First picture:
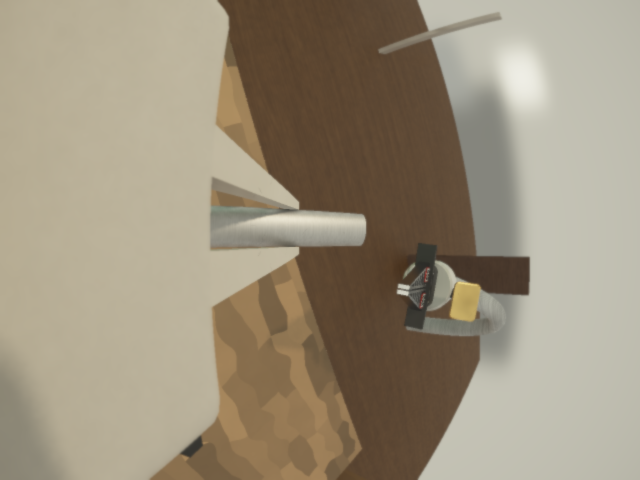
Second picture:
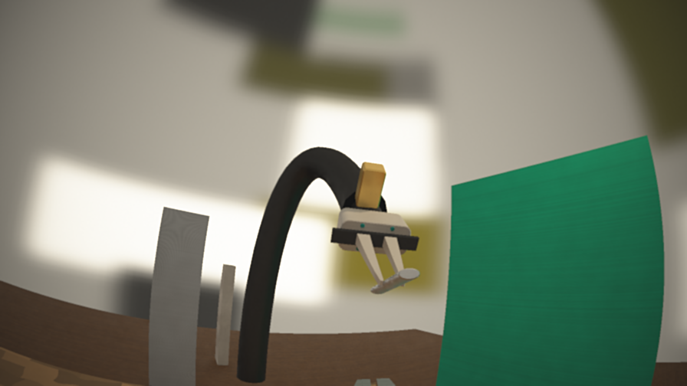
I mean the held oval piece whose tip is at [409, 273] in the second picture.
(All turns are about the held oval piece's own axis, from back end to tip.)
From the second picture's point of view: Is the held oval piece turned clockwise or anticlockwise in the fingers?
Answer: anticlockwise
